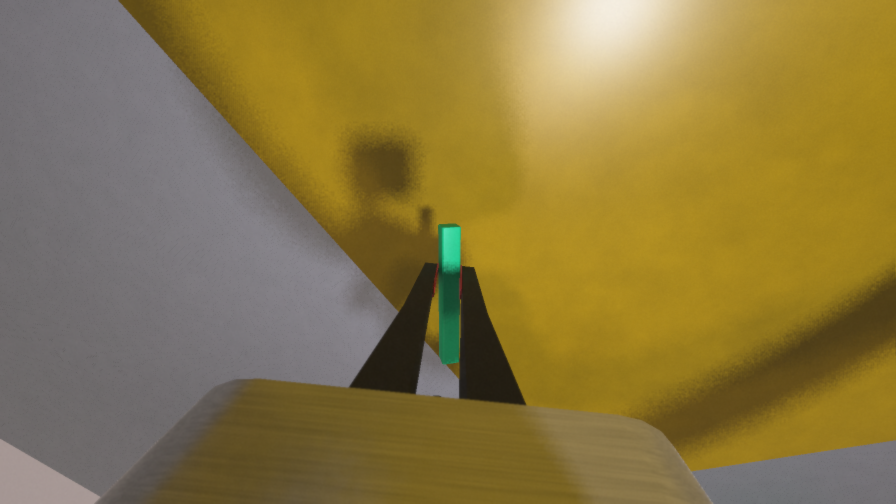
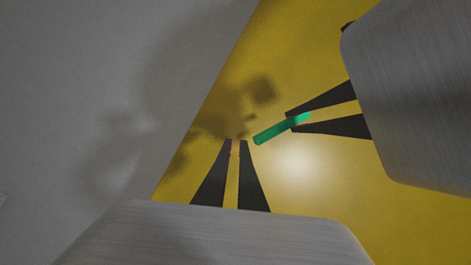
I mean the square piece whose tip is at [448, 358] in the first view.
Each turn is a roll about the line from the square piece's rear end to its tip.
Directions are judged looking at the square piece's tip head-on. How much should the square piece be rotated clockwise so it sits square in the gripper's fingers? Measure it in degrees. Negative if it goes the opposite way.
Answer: -17
